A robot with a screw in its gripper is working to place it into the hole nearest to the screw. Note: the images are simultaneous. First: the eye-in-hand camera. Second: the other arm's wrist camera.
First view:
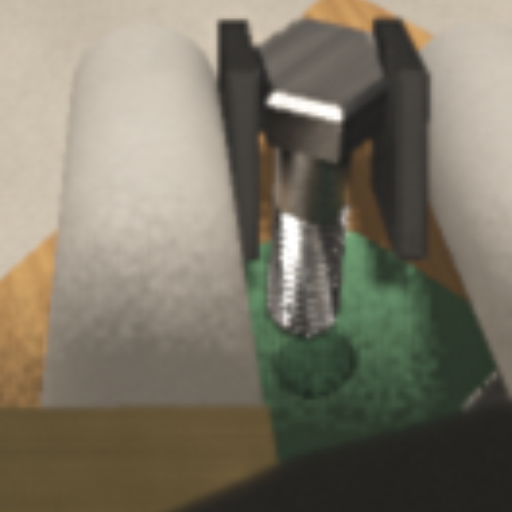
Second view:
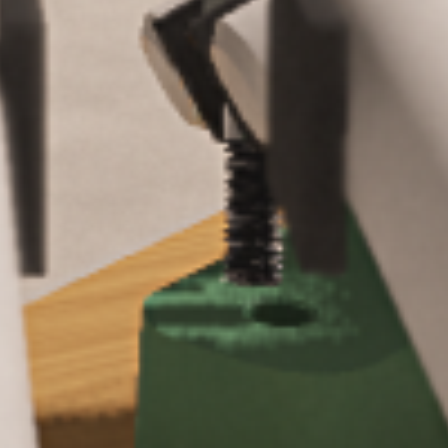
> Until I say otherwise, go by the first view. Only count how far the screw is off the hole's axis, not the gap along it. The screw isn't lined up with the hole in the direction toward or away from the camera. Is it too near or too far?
Too far
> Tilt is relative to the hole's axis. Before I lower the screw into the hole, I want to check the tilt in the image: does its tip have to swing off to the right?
Yes
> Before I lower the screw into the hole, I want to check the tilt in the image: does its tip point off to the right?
No
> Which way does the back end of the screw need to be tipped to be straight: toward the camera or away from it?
The back end needs to be tipped away from the camera.
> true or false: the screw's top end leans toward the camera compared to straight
true
